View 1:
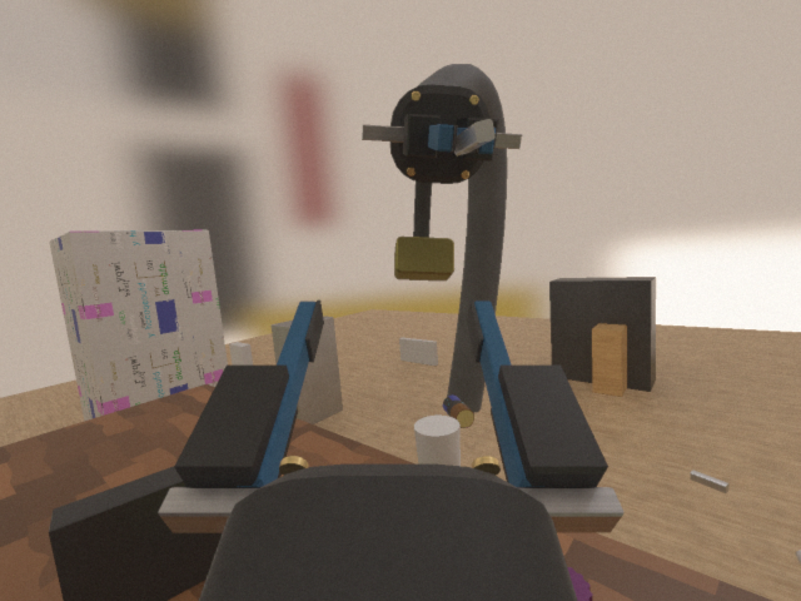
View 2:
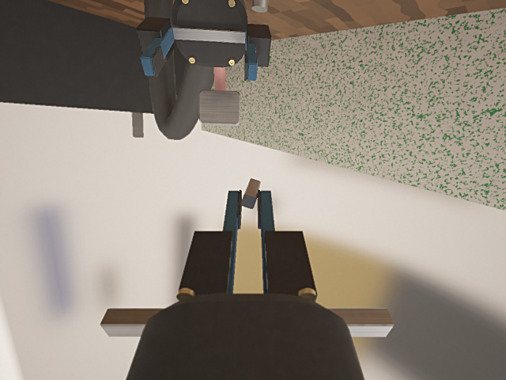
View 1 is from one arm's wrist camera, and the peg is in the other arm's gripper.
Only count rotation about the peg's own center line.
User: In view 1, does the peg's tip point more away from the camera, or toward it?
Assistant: toward
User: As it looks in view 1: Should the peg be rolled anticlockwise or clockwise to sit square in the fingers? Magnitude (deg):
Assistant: 18° clockwise
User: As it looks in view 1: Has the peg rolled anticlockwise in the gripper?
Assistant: yes
